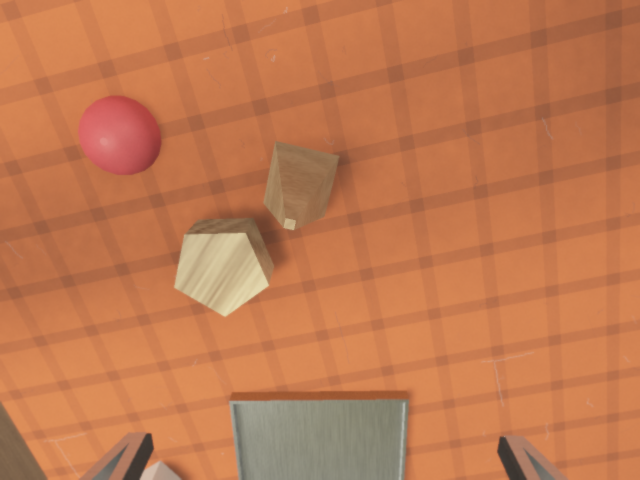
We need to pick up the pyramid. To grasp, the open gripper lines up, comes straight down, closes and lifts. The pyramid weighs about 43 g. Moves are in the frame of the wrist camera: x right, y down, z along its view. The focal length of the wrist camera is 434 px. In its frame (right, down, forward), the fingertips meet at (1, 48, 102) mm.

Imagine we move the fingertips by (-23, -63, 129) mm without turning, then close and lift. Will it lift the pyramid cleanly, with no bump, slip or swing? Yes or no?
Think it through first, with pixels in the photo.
Open fingertips: (202, 210) and (354, 210)
Their height above the table: 74 mm
Way in: clear.
The fingers overlap it by 23 mm from their tips.
Width at the pads: 15 mm
Once gripped, the pads press on it about 15° from head-on.
Weight: about 43 g
Center of mass: (298, 189), 0 mm horizontally from the middle of where it's gripped
The pads can hold that.
Answer: Yes
